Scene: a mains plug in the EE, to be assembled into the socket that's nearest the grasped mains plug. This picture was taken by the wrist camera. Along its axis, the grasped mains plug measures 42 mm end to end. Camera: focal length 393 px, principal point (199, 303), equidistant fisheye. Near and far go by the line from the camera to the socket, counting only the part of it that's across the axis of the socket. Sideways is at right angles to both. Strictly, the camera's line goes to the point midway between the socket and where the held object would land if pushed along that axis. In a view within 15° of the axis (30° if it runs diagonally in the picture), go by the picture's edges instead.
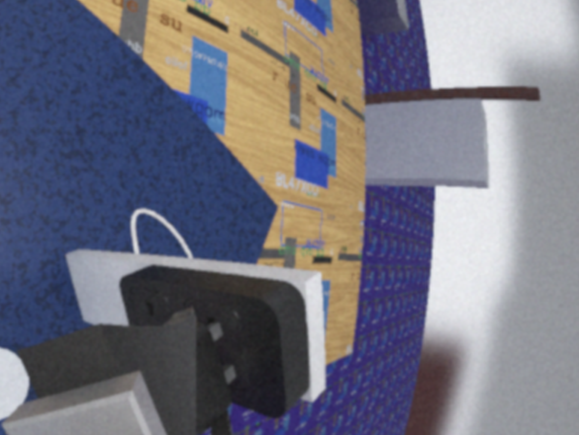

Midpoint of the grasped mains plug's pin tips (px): (224, 349)
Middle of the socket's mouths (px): (215, 345)
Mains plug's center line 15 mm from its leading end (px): (207, 364)
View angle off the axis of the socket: 53.0°
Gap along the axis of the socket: 2 mm
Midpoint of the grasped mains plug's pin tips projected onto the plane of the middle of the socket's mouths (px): (226, 348)

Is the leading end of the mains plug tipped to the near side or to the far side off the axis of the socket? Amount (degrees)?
11.3° to the far side

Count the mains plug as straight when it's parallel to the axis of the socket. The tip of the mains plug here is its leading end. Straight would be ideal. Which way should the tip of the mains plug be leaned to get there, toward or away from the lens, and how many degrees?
Toward the lens, 11.3°

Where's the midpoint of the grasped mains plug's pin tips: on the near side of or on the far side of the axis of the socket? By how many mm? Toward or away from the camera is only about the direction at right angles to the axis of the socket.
6 mm to the near side

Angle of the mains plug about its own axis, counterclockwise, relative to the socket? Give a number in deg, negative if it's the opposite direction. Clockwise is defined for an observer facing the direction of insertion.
12.1

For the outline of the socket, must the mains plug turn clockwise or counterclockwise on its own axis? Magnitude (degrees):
12.1° clockwise

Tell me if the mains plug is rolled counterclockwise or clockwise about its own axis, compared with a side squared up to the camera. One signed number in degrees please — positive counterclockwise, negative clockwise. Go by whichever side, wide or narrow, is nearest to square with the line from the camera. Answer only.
-29.3
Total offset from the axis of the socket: 8 mm
